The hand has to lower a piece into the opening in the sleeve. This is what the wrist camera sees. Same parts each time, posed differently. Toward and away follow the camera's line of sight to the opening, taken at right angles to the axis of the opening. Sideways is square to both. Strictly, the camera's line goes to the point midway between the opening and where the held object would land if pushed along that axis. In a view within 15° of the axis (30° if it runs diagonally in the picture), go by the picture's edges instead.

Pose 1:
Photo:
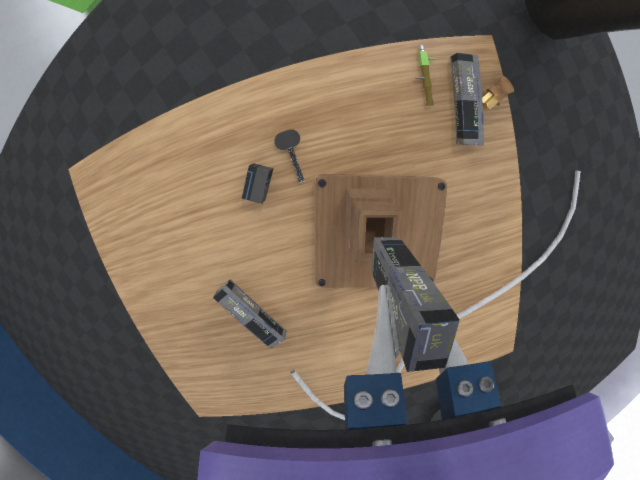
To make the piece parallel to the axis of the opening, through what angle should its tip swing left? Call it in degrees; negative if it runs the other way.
0
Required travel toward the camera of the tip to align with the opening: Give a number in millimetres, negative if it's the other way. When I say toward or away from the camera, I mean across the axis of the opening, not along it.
3.1
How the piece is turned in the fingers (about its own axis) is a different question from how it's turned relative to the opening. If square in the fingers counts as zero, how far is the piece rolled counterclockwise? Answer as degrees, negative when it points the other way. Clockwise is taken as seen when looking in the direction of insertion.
0
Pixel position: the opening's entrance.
(379, 236)
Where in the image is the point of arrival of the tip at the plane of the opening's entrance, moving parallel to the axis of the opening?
(379, 243)

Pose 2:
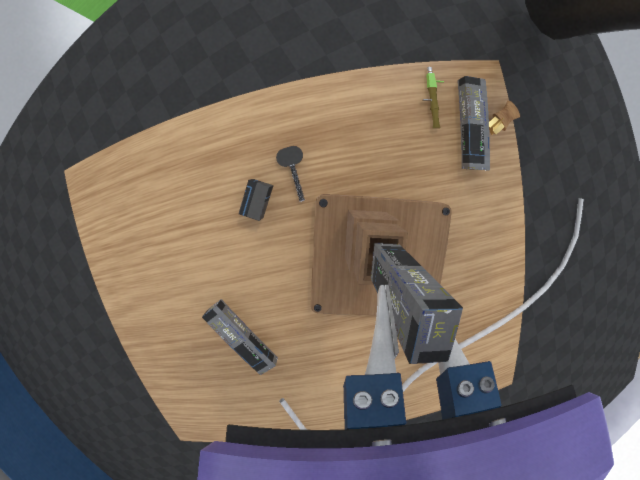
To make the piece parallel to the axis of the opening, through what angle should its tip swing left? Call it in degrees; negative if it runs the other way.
0
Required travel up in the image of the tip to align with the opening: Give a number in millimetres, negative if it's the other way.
0.2
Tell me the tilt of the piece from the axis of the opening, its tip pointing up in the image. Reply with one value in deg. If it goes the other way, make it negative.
0
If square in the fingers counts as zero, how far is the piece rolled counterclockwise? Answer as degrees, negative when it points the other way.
-3
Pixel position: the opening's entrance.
(383, 258)
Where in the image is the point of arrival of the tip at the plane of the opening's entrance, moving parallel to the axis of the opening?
(383, 259)

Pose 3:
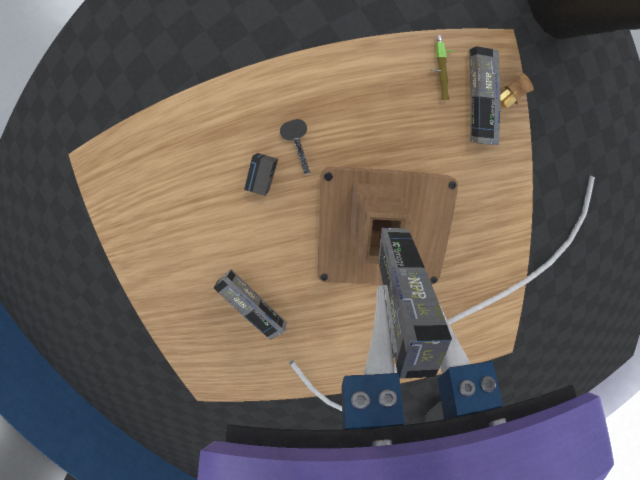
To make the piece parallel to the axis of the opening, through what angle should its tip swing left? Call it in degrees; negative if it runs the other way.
4
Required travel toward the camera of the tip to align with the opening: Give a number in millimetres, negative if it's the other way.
-0.8
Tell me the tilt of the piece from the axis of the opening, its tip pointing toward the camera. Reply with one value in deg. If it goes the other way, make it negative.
3
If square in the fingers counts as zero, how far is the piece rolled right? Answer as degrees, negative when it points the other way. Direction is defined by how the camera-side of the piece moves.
0
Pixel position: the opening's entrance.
(385, 240)
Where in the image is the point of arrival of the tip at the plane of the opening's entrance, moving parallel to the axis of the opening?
(389, 236)

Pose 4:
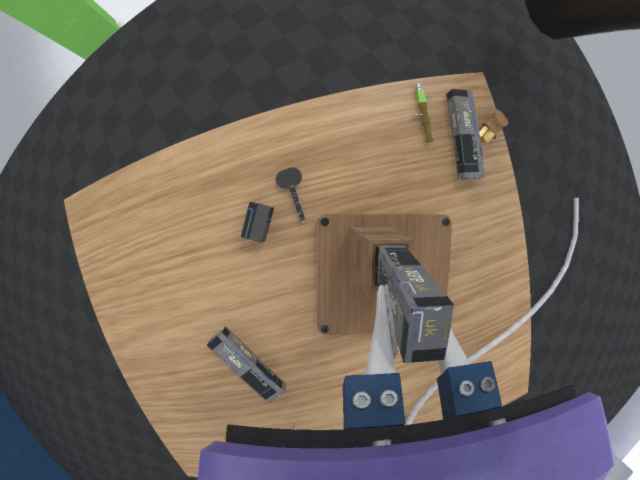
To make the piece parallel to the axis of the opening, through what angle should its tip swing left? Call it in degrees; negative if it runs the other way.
6
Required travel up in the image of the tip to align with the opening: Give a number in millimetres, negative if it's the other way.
-2.6
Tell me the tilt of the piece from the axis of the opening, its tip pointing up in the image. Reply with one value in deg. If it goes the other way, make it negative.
6
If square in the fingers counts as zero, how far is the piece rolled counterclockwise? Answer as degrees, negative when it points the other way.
2
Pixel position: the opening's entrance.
(390, 267)
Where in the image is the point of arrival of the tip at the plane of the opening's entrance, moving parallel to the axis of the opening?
(390, 262)

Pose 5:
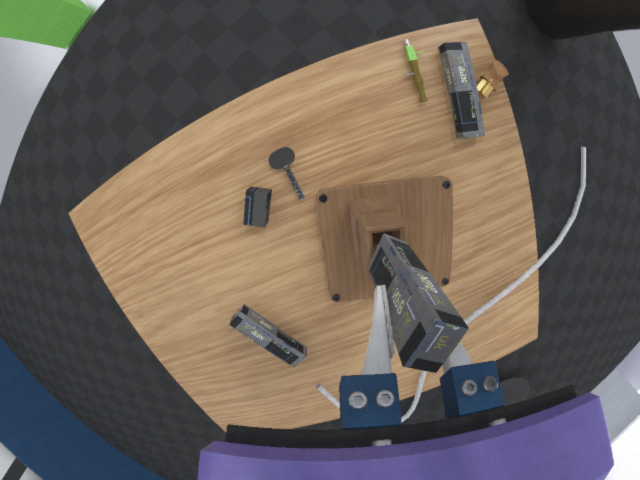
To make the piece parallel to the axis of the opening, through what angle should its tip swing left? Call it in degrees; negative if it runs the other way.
0
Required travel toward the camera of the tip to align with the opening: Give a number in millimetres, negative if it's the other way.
-2.7
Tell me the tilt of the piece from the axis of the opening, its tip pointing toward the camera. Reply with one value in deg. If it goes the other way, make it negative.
1
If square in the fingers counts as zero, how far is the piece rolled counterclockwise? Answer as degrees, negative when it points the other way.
-21
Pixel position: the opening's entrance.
(388, 251)
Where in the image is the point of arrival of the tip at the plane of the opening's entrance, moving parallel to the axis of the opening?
(383, 248)

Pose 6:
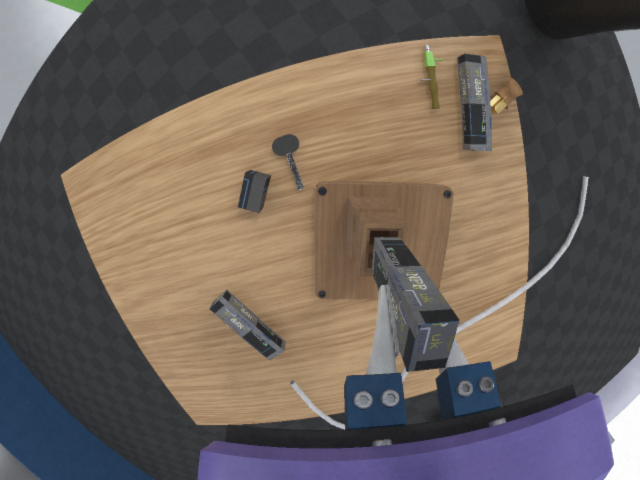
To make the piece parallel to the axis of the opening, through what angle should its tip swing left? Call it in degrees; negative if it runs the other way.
0
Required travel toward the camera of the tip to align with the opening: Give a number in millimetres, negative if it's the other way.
0.0
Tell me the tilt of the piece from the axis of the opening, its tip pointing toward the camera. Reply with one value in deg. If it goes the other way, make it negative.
0
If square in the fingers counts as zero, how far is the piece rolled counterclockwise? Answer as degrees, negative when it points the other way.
0
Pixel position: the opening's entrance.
(383, 251)
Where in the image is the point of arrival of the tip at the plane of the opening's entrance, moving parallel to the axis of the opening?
(383, 251)

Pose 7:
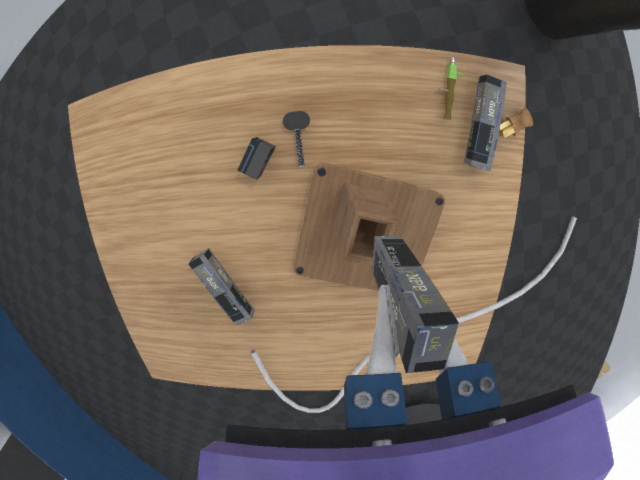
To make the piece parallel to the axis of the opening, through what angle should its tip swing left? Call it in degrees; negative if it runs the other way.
-1
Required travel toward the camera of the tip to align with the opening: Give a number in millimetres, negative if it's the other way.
3.5
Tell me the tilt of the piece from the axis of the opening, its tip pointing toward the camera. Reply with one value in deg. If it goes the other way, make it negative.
-2
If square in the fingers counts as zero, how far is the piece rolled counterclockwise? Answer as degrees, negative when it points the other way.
0
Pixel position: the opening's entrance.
(369, 240)
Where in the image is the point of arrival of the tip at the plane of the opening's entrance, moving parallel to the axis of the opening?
(381, 242)

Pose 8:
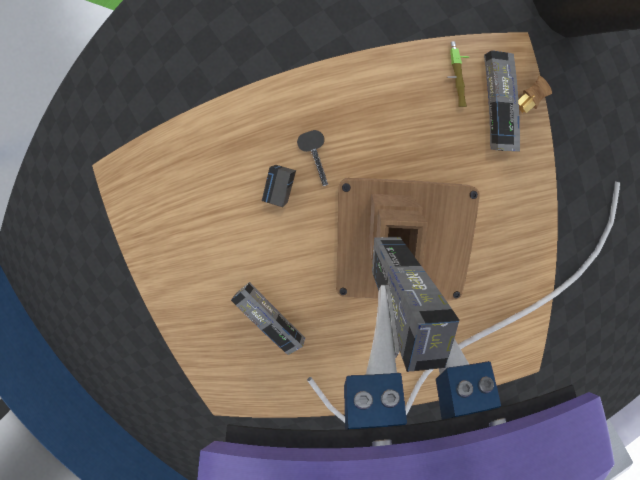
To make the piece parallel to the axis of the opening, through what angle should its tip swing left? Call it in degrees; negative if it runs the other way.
-7
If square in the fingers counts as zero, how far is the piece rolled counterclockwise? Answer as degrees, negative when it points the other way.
0
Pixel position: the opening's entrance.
(402, 249)
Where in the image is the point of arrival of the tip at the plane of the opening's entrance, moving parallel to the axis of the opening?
(385, 253)
